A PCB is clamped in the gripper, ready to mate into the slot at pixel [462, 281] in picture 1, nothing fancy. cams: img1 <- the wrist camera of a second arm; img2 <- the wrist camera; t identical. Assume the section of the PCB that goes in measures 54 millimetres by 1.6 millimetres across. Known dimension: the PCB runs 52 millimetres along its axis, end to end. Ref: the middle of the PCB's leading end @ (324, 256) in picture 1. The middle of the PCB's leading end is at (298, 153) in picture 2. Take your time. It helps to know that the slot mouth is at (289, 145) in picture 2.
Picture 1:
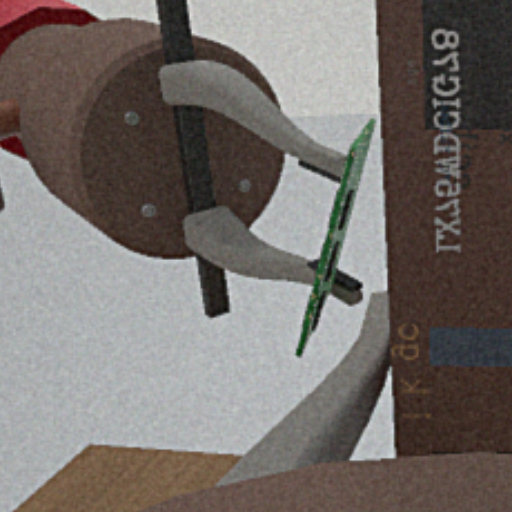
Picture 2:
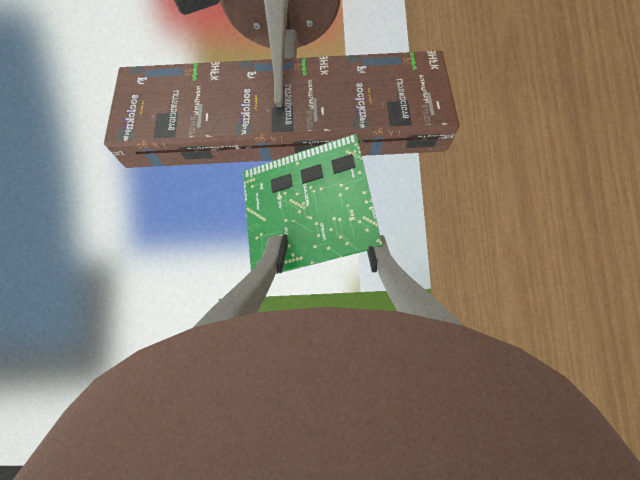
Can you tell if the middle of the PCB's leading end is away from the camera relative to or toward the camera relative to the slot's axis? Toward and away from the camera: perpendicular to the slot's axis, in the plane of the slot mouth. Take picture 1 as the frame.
away

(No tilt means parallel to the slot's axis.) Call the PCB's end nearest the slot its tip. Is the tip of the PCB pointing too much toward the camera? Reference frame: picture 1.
Yes

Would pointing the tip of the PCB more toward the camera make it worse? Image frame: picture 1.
Yes

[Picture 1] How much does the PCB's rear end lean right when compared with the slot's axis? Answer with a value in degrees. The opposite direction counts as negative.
0

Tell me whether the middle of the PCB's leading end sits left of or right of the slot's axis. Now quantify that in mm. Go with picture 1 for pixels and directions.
left, 30.5 mm

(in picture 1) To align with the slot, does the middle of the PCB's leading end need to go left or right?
right

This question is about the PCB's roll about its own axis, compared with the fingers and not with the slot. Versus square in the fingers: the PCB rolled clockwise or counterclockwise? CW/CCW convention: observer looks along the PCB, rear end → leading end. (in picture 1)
counterclockwise

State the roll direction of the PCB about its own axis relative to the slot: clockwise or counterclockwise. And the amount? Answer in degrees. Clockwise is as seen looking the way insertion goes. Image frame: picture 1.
counterclockwise, 17°

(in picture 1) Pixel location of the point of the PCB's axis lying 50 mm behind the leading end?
(349, 208)

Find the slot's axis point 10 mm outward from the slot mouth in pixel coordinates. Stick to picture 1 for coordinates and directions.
(463, 262)

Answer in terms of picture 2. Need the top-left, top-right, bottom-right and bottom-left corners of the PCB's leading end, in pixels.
(244, 170), (354, 133), (355, 136), (246, 172)

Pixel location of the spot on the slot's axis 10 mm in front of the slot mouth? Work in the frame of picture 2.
(289, 160)

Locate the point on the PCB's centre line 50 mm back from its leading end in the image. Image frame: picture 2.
(313, 257)

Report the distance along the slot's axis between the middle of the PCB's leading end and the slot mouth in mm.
29.3 mm

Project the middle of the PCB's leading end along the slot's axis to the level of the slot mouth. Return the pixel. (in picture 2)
(296, 101)

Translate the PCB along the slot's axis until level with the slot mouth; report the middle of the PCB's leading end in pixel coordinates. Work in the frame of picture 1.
(299, 309)
